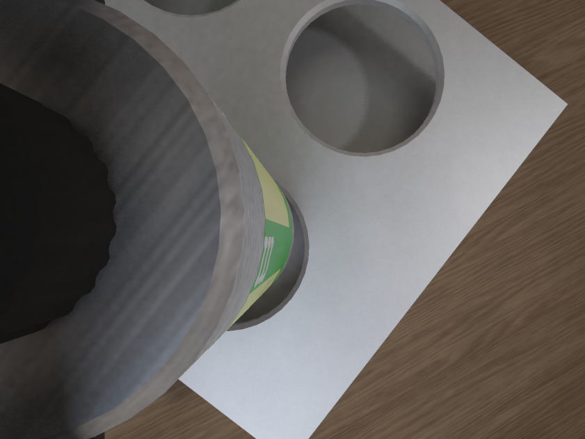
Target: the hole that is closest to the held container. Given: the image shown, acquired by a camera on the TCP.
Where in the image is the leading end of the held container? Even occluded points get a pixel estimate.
(221, 231)

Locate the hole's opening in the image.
(225, 247)

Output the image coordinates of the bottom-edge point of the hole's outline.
(225, 326)

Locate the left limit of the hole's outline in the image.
(145, 247)

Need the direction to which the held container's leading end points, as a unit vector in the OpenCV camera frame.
[-0.04, 0.01, 1.00]

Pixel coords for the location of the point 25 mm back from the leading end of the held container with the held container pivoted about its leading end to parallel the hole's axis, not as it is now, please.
(202, 230)

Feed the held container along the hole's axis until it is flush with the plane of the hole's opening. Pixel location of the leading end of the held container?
(229, 232)

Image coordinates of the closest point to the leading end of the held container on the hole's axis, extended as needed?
(217, 248)

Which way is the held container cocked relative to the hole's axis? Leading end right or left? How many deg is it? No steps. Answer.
0 degrees

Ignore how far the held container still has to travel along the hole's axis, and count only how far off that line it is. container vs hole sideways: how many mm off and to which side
1.6 mm, right

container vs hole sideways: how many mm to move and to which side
1.6 mm, left

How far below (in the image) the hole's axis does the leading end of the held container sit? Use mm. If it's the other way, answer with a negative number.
-5.7

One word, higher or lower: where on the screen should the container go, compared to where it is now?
lower
